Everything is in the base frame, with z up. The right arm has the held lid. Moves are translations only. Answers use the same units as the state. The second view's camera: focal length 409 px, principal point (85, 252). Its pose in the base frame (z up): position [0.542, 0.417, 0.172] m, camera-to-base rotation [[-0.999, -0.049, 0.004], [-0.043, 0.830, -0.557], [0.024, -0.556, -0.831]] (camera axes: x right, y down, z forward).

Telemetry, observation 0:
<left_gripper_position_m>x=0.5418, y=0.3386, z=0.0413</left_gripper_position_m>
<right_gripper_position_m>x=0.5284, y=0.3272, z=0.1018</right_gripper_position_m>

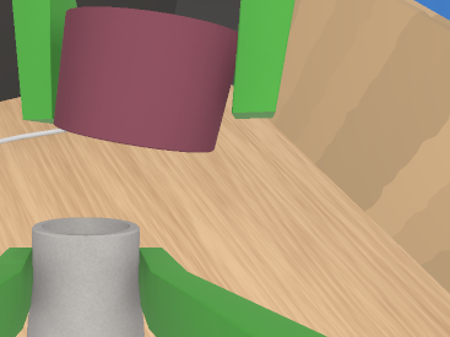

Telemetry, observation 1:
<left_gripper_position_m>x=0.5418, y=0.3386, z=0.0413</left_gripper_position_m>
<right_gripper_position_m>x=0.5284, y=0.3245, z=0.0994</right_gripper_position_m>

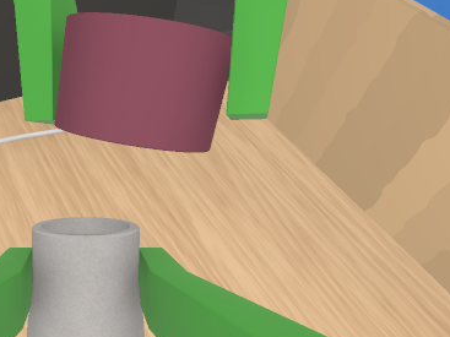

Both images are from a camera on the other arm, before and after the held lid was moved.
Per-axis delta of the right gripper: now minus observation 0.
x=0.0000, y=-0.0027, z=-0.0024
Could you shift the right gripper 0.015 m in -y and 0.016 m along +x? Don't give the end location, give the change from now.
x=0.0160, y=-0.0150, z=0.0000
